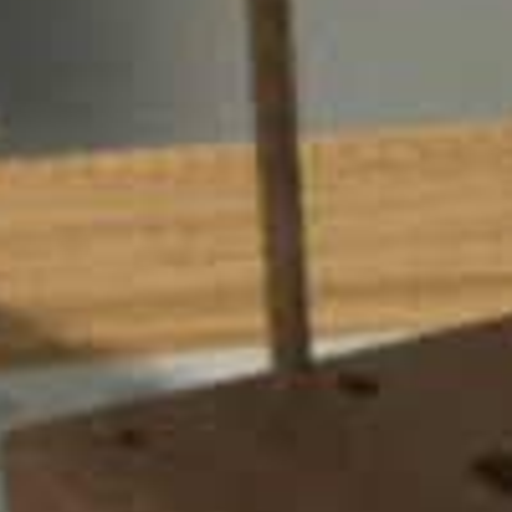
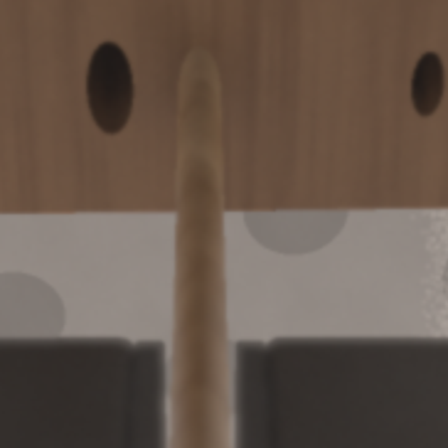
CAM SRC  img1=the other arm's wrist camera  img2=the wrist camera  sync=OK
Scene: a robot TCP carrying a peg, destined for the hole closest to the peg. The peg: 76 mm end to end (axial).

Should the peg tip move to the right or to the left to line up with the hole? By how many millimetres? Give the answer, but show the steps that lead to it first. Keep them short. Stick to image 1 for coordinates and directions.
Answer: Tip at x=293, y=396, hole at x=356, y=385
Gap along the axis ≈ 0.3 mm
Pushed straight in, it lands at x=293, y=399
Its miss has a component of 64.1 px to the left
Scale that way ≈ 10.6 px/mm
Offset = 64.1 / 10.6 = 6.0 mm
So: 6.0 mm right
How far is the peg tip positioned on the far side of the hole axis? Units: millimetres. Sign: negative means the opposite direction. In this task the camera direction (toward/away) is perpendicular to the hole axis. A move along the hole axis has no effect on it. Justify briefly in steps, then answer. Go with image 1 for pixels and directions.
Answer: Image 1: tip at x=293, y=396, hole at x=356, y=385
Image 2: tip at x=199, y=92, hole at x=110, y=88
Let g be the gap along the axis, d the offset away from image 1's camera, and s the offset to the right in image 1
s ≈ -6.1 mm
In image 1 it looks -0.5 mm out along the axis: 0.95 g + 0.32 d = -0.5
In image 2 it looks -0.2 mm out along the axis: 0.43 g + 0.85 d - 0.3 s = -0.2
Solving: g = 0.3 mm, d = -2.6 mm
So: -2.6
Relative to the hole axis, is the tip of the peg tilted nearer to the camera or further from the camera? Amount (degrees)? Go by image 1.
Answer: 1 deg further
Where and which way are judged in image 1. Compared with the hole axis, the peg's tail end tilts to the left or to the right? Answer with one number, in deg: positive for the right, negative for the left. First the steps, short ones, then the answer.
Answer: Tip at x=293, y=396
30 mm back along its center line: x=273, y=83
If it were straight, that would be at x=263, y=82
The difference has a component of 9.8 px to the right
At about 11.14 px/mm, that's 9.8 / 11.14 = 0.9 mm
Its tail end leans asin(0.9 / 30) = 2° that way, so its tip points to the left
So: 2
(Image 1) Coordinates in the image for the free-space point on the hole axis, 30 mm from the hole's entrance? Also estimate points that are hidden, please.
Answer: x=329, y=74
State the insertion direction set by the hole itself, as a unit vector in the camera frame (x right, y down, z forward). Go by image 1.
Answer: [0.09, 0.96, 0.28]
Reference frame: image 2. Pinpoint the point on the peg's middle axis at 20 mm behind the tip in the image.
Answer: x=199, y=221
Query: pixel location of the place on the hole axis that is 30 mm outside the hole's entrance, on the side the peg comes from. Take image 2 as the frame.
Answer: x=96, y=313
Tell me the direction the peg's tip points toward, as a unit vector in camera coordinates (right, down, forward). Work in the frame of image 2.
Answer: [0.02, -0.53, 0.85]
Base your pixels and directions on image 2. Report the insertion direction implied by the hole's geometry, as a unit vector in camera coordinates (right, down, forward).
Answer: [0.00, -0.56, 0.83]
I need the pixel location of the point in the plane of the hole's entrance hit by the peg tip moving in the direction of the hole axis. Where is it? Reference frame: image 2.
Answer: x=199, y=90
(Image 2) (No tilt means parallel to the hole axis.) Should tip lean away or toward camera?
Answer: toward
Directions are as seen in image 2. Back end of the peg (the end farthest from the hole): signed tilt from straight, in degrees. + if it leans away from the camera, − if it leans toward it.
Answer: -2°
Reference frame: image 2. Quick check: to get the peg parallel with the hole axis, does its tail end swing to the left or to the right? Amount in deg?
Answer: 1 deg right
